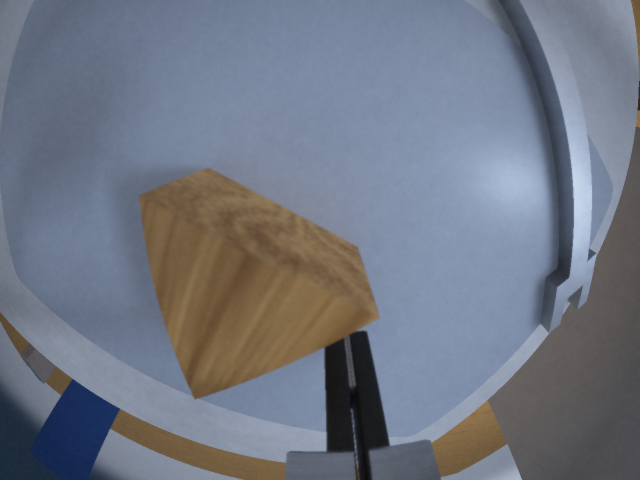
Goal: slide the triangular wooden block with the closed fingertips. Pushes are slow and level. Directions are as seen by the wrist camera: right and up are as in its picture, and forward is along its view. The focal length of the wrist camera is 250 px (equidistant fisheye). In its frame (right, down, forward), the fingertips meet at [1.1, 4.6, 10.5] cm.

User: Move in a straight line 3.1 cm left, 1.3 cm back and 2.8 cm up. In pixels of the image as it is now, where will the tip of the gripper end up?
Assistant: [267, 286]

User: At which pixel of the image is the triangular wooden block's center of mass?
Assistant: [242, 289]

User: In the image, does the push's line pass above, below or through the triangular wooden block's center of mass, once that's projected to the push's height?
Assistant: Through it

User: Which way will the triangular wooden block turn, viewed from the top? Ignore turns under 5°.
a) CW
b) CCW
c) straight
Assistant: c

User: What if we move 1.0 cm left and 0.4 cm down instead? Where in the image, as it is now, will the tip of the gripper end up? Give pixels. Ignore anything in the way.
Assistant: [322, 350]

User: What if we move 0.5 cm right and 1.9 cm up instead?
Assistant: [356, 301]
